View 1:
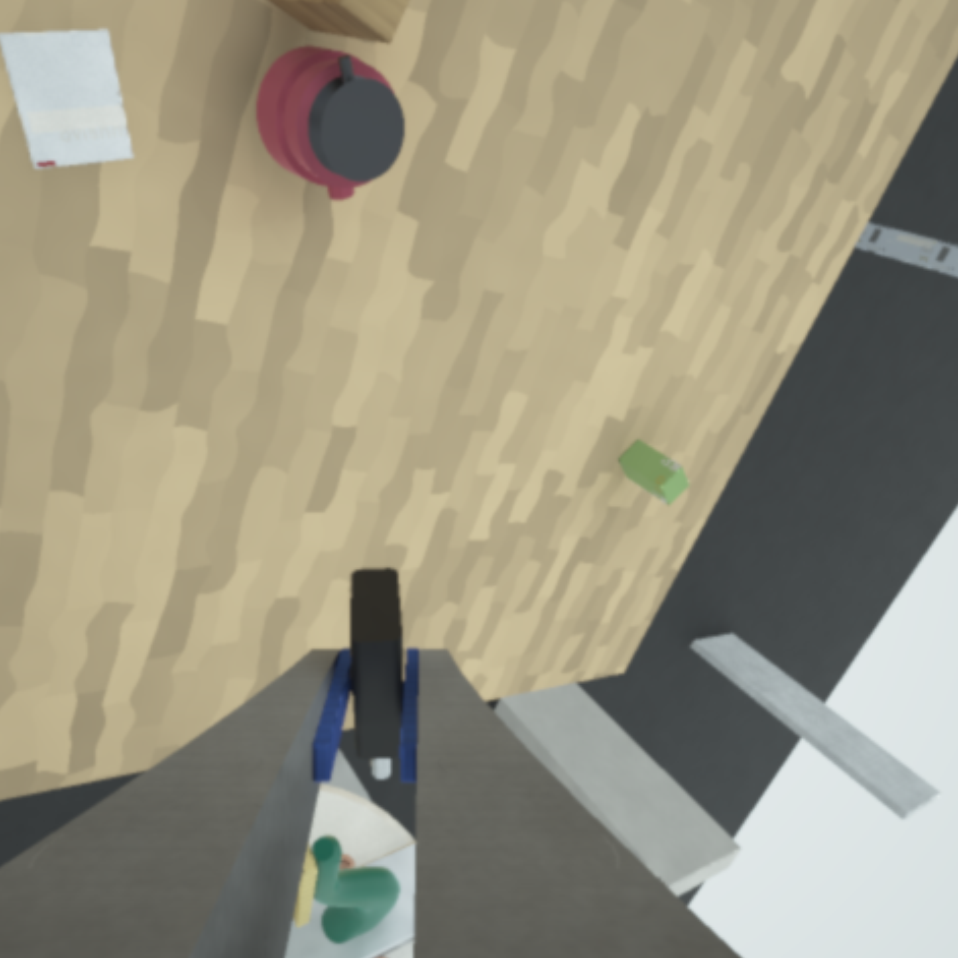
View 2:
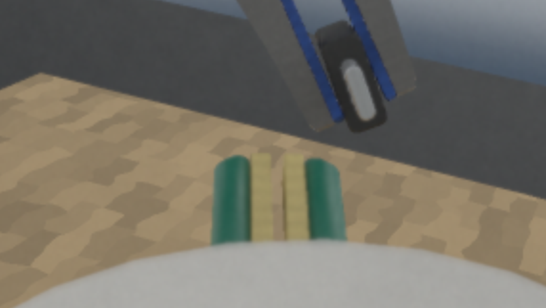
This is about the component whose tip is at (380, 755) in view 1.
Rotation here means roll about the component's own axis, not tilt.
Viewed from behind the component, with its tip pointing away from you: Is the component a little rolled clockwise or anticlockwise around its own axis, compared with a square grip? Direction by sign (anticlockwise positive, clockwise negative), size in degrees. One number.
4
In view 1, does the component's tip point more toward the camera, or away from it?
away
